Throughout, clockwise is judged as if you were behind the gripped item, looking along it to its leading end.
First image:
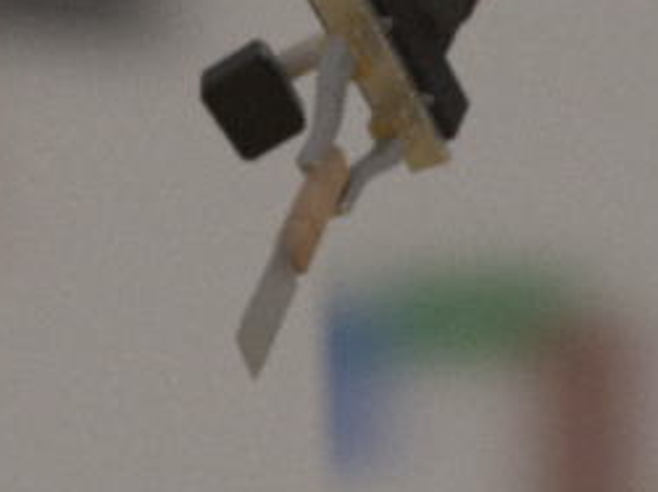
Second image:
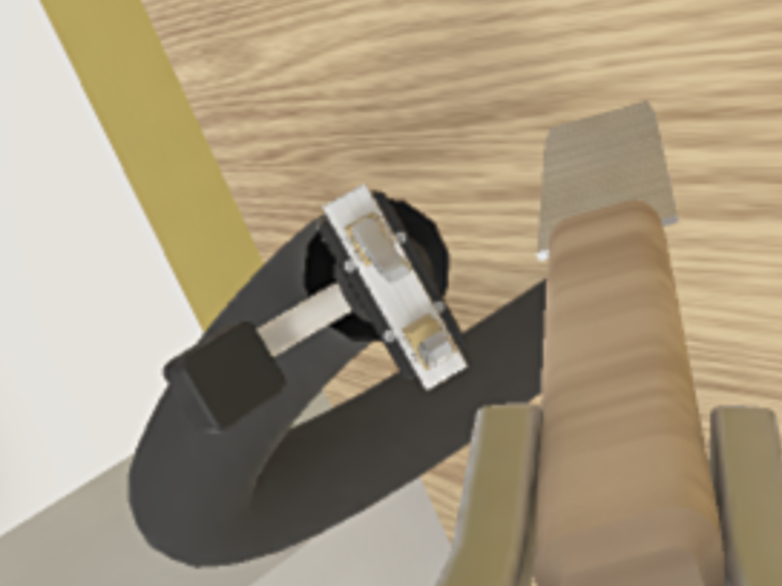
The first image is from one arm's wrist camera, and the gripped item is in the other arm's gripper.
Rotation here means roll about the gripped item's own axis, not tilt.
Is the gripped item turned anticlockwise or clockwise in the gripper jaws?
Anticlockwise
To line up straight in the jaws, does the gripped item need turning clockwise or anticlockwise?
Clockwise
